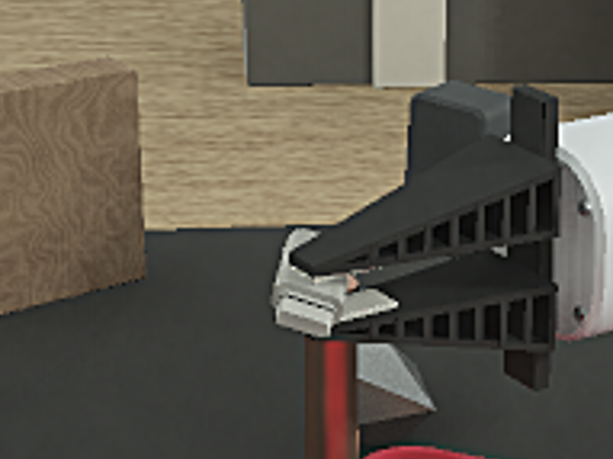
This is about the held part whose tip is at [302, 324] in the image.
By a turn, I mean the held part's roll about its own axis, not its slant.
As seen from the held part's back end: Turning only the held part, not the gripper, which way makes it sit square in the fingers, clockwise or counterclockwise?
clockwise
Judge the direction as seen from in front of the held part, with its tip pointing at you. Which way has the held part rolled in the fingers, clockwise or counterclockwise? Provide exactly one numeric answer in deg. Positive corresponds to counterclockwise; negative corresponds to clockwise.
-19
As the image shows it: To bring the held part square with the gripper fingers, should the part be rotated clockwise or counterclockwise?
counterclockwise
